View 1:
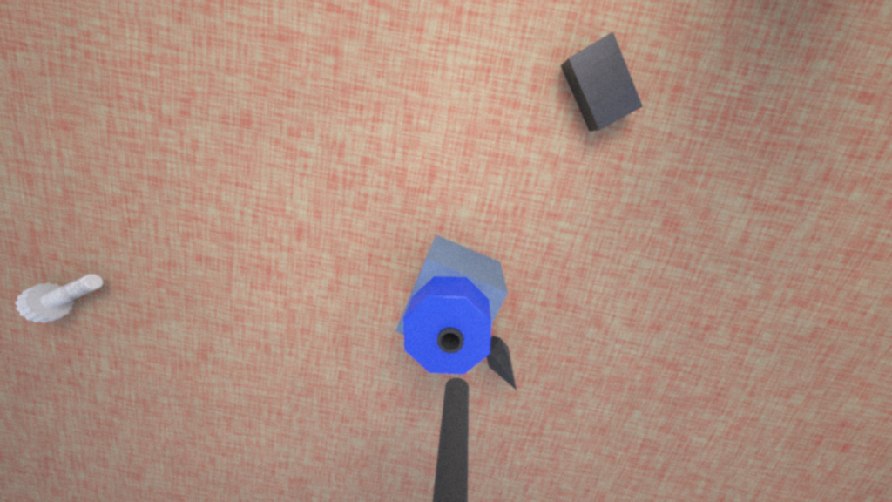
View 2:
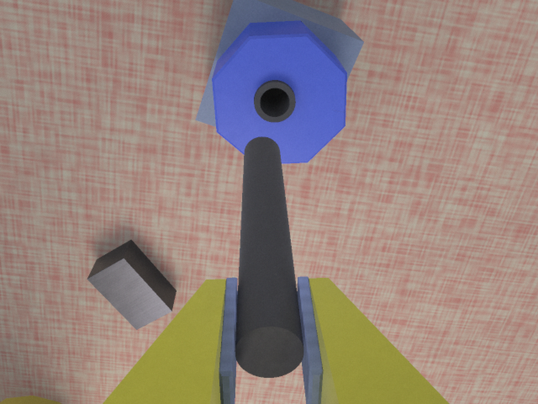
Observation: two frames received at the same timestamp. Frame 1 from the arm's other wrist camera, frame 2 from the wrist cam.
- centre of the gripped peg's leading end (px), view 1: (456, 387)
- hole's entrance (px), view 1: (450, 341)
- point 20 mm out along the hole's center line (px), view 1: (447, 364)
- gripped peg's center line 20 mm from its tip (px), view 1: (454, 425)
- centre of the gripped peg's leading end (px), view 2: (262, 153)
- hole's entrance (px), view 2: (274, 102)
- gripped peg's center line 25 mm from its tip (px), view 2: (263, 197)
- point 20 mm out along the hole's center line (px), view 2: (277, 122)
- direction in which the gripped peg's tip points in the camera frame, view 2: [-0.02, -0.46, 0.89]
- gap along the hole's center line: 38.1 mm
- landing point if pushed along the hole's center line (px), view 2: (260, 108)
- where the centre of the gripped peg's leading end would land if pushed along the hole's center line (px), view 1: (459, 338)
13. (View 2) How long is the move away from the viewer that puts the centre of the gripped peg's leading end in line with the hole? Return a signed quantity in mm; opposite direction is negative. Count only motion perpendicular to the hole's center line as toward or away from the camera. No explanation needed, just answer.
-1.7
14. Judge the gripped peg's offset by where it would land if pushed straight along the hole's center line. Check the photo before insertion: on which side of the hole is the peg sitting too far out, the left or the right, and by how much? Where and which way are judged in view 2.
The left, 4.9 mm
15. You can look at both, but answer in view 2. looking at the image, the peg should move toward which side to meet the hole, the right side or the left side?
the right side
